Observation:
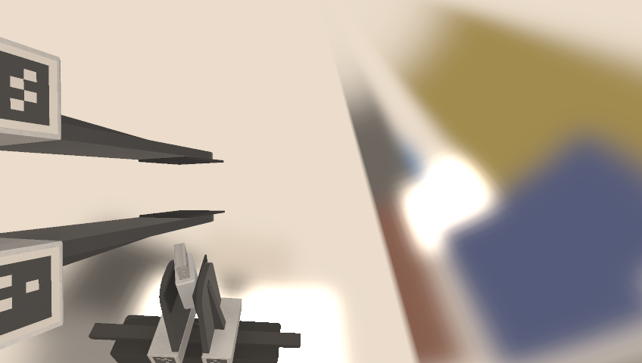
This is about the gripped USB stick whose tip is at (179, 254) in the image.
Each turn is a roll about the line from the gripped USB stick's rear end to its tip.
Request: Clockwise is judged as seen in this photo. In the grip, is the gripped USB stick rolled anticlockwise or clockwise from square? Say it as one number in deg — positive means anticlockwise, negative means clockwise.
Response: 20.2

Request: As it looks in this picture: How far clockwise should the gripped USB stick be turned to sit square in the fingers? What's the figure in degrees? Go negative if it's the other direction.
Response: 20.2
